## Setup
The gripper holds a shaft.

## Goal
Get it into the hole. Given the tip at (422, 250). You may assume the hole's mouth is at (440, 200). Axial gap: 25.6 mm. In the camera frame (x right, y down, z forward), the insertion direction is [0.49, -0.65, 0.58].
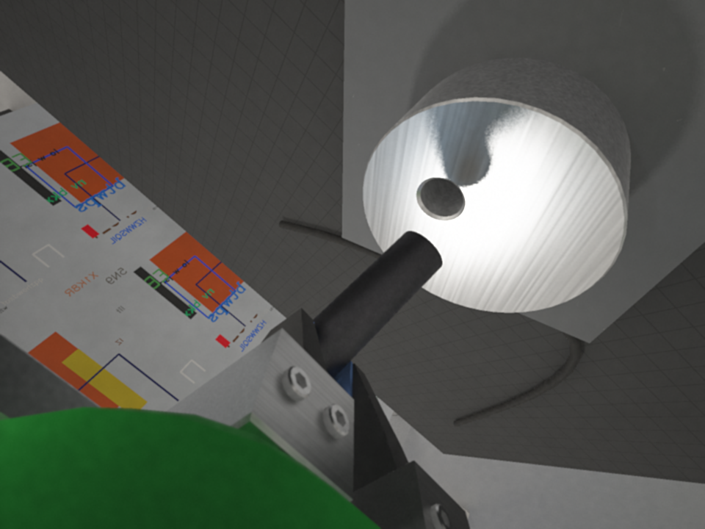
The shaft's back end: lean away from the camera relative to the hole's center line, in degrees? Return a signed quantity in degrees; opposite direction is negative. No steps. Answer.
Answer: 17

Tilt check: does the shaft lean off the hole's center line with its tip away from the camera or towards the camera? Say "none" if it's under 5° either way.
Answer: Towards

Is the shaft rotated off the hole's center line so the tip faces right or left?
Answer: Right

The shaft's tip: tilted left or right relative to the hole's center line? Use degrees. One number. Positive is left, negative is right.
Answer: -12
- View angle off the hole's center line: 38°
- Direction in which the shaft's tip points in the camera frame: [0.70, -0.65, 0.28]
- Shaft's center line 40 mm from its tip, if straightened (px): (363, 348)
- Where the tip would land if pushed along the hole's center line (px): (448, 206)
